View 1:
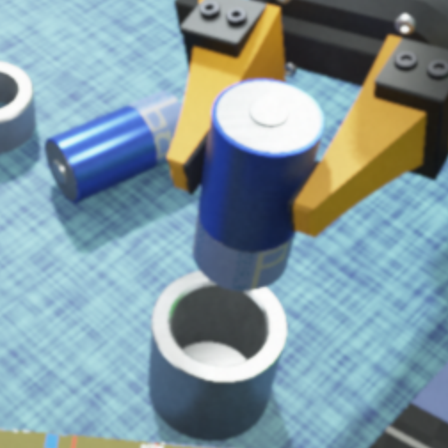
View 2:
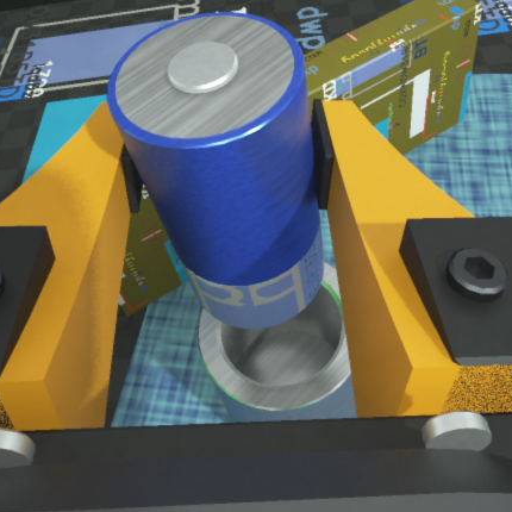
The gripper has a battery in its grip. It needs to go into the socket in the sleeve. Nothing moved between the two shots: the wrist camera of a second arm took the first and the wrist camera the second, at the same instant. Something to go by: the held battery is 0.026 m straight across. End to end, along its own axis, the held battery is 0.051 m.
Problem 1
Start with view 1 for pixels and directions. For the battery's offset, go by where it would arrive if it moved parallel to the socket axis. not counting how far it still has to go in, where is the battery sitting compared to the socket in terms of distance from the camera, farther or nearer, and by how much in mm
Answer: farther, 2.5 mm

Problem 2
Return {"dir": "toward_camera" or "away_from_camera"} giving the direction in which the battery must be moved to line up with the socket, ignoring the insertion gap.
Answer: {"dir": "toward_camera"}

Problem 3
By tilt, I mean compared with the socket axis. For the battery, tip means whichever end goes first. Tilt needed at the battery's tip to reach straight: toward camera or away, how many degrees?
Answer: Away, 2°

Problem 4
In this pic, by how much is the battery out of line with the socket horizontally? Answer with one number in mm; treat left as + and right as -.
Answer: -2.4 mm

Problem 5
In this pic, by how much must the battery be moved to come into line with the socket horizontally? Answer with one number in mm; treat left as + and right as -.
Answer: +2.4 mm
